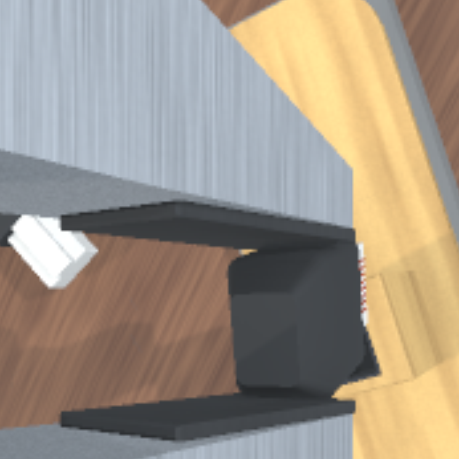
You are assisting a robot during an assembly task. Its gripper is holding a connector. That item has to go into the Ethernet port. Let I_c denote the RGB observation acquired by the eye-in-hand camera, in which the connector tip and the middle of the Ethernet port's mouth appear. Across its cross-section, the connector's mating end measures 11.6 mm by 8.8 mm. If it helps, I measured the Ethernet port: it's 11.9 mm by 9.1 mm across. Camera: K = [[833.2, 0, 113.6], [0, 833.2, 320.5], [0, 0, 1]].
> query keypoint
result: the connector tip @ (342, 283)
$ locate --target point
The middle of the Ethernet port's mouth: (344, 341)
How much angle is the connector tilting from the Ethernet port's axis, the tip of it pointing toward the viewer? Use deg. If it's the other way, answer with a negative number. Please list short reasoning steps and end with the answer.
Tip at (342, 283)
30 mm back along its center line: (283, 326)
If it were straight, that would be at (268, 291)
The difference has a component of 5.0 px toward the viewer
At about 8.3 px/mm, that's 5.0 / 8.3 = 0.6 mm
Its rear end leans asin(0.6 / 30) = 1° that way, so its tip points away from the viewer
=> -1

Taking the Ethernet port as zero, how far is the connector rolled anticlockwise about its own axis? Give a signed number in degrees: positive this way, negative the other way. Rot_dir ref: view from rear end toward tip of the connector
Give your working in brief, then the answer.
Across its tip, its midline runs from (340, 243) to (344, 322)
Matched to the Ethernet port, that would run from (329, 245) to (356, 320)
So it's rolled about 17° clockwise
=> -17

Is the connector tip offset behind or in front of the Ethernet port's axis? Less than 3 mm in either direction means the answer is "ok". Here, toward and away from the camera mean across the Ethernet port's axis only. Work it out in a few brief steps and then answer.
Tip at (342, 283), Ethernet port at (344, 341)
Gap along the axis ≈ 7.6 mm
Pushed straight in, it lands at (356, 281)
Its miss has a component of 25.7 px toward the viewer
Scale that way ≈ 6.47 px/mm
Offset = 25.7 / 6.47 = 4.0 mm
=> In front

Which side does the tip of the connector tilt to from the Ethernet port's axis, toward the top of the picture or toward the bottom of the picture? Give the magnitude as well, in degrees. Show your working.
Tip at (342, 283)
30 mm back along its center line: (283, 326)
If it were straight, that would be at (268, 291)
The difference has a component of 37.7 px toward the bottom of the picture
At about 8.7 px/mm, that's 37.7 / 8.7 = 4.3 mm
Its rear end leans asin(4.3 / 30) = 8° that way, so its tip points toward the top of the picture
=> Up, 8°

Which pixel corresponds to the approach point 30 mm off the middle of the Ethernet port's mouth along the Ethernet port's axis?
(276, 363)

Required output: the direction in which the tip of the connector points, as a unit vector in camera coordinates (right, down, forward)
[0.46, -0.21, 0.86]
